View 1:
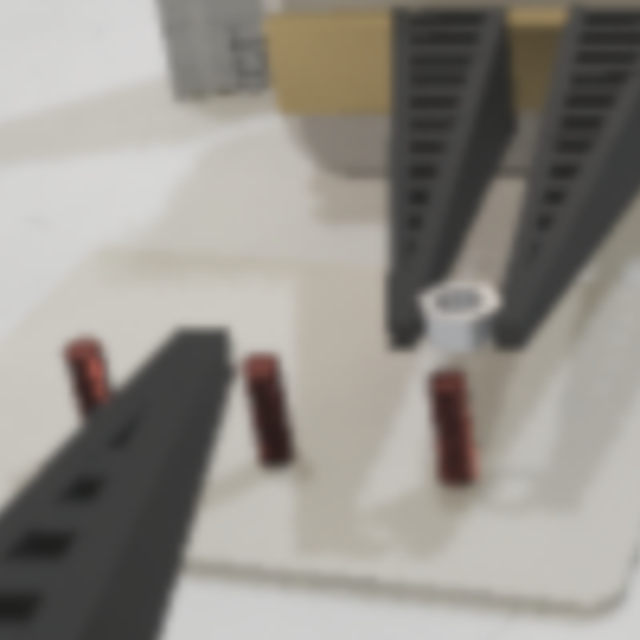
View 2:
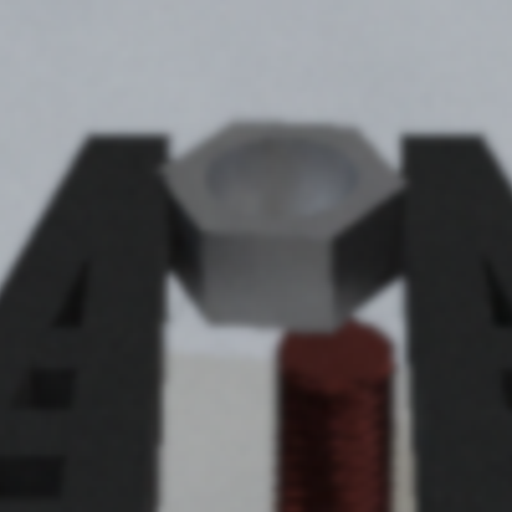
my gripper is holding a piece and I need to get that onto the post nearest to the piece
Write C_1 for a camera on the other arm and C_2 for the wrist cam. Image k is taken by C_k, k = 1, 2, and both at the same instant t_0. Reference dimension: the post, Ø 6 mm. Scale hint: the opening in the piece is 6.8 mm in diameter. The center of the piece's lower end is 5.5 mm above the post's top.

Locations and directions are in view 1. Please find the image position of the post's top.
(445, 377)

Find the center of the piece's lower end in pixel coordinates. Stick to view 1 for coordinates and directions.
(462, 334)

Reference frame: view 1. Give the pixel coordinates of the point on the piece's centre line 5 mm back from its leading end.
(459, 301)

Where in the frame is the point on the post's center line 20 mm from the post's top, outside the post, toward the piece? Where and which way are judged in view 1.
(429, 246)

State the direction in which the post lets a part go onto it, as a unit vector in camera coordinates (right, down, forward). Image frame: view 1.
[0.05, 0.86, 0.51]

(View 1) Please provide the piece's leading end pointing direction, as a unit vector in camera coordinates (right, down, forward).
[0.03, 0.86, 0.51]

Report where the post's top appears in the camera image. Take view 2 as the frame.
(336, 348)

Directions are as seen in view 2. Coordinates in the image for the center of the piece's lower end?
(283, 273)

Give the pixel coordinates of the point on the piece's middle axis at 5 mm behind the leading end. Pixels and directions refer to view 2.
(281, 178)

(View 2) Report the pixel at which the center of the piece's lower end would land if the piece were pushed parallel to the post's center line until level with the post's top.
(283, 375)

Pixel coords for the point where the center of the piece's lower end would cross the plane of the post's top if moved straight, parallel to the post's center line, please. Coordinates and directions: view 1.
(466, 368)

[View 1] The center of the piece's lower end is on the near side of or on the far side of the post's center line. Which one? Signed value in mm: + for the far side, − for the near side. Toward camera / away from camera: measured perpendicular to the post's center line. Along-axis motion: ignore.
1.5

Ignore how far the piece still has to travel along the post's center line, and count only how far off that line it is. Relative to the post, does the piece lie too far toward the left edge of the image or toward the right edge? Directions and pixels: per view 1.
It lies too far toward the right edge.

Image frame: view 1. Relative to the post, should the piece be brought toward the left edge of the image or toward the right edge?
It should be brought toward the left edge.
